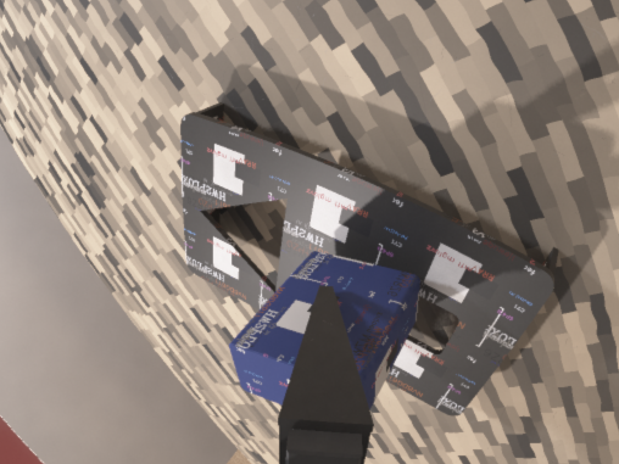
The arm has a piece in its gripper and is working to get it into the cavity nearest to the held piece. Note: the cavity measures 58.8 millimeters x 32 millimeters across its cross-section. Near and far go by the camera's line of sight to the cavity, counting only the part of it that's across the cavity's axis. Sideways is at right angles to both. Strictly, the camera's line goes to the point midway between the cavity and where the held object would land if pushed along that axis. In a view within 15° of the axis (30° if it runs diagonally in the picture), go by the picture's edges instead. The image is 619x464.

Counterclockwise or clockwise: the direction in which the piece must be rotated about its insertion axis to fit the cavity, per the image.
clockwise
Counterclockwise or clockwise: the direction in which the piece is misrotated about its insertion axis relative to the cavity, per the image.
counterclockwise
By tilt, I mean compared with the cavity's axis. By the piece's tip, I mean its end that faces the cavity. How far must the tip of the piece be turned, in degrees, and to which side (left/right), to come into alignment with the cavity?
2.8 degrees, right
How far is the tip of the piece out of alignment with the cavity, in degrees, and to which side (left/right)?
2.8 degrees, left
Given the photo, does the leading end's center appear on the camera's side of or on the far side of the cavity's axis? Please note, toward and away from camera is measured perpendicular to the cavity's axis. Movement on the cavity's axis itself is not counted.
Camera's side
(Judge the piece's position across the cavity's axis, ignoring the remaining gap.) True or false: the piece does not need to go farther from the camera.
False
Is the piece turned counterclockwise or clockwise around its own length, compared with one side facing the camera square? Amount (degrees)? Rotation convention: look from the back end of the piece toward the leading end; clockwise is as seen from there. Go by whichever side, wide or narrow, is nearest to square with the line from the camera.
26.9° counterclockwise
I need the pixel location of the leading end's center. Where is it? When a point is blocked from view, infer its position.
[363, 286]
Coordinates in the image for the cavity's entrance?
[400, 311]
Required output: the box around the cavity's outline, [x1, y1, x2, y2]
[345, 263, 461, 357]
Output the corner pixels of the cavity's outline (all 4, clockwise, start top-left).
[357, 263], [461, 318], [439, 357], [345, 306]
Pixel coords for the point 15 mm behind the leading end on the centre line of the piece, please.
[351, 304]
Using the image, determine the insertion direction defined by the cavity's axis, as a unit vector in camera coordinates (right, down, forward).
[0.48, -0.63, 0.61]
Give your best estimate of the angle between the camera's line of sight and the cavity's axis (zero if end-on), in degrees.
43.9
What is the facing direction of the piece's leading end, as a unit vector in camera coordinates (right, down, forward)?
[0.43, -0.65, 0.63]
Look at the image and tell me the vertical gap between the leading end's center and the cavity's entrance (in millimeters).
10.5
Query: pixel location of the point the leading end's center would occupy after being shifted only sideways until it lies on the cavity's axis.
[392, 324]
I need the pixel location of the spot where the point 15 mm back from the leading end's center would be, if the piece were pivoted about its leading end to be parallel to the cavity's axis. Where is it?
[349, 303]
